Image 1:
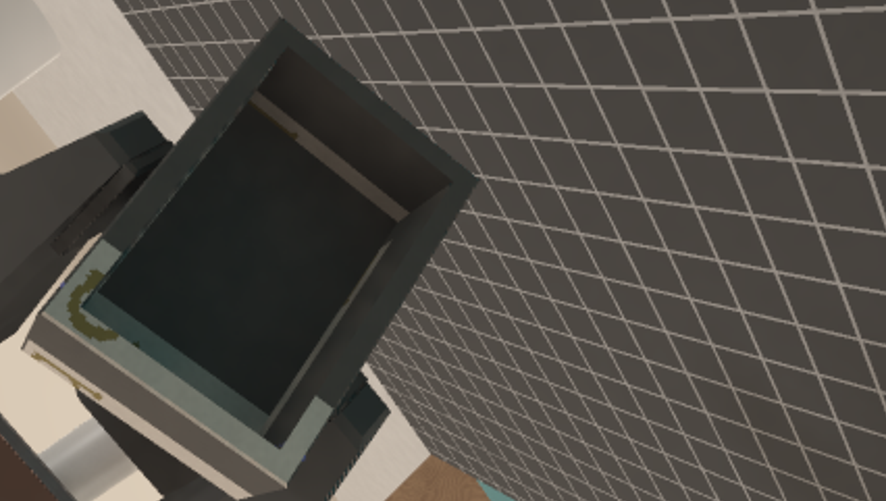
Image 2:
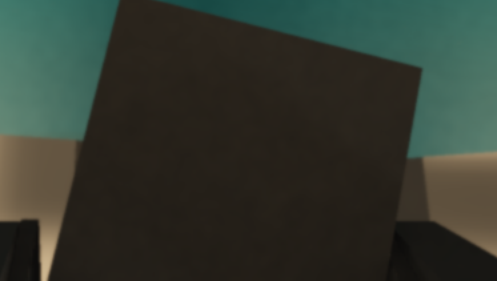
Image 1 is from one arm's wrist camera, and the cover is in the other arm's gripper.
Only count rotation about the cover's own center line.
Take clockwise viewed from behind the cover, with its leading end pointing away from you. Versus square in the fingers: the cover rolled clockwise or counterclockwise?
clockwise
